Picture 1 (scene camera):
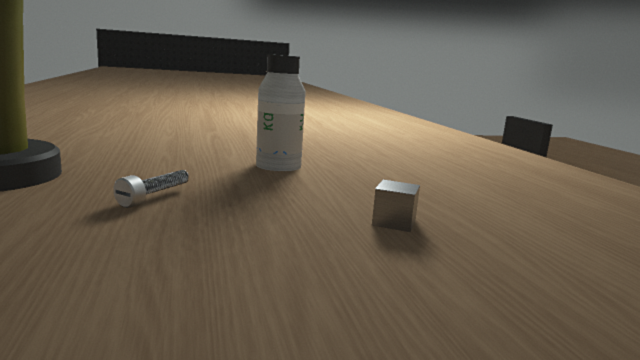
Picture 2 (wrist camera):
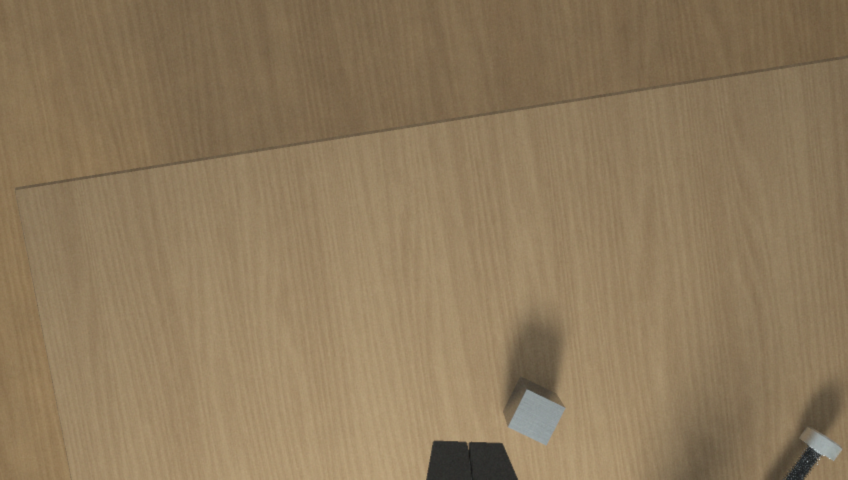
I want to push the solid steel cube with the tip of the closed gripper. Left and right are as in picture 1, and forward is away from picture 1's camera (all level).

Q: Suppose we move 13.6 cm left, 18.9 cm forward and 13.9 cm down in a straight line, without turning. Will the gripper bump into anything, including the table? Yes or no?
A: Yes
